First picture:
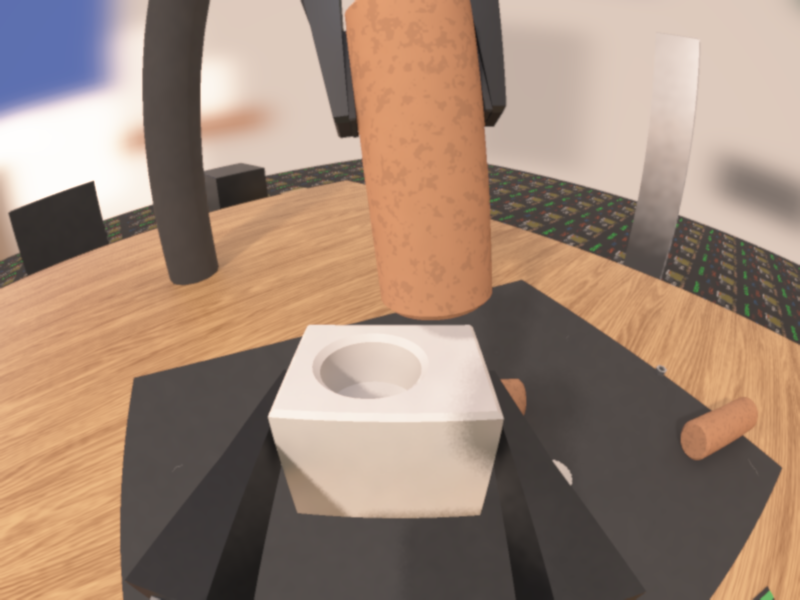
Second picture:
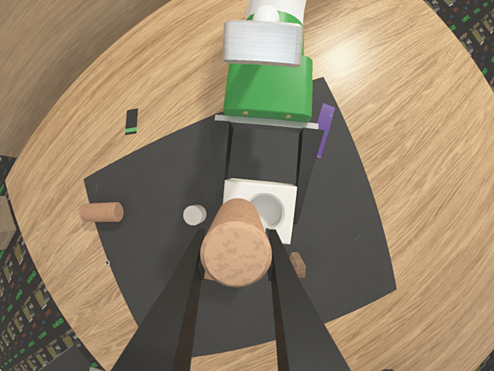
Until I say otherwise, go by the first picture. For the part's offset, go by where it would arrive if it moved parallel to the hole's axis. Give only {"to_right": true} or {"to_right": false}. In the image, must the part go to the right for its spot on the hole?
{"to_right": false}
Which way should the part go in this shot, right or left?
It should go left.
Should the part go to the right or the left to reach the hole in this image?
The left
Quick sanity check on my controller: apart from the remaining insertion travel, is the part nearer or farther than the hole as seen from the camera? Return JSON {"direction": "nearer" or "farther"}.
{"direction": "farther"}
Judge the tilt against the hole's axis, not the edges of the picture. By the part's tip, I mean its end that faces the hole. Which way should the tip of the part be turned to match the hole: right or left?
Left
